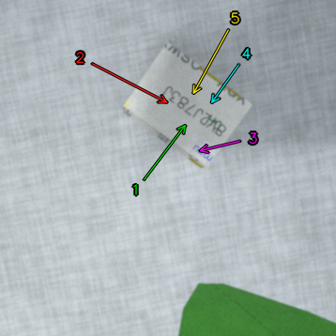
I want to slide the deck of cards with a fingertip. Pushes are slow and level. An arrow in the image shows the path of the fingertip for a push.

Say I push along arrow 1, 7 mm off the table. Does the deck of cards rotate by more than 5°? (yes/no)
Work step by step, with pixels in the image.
The push goes from (143, 179) to (185, 125).
In the image, it goes mostly up.
The center of mass is at (185, 108).
The push's line passes right of the center of mass.
Pushing up, right of the center of mass, turns it counterclockwise.
Answer: yes
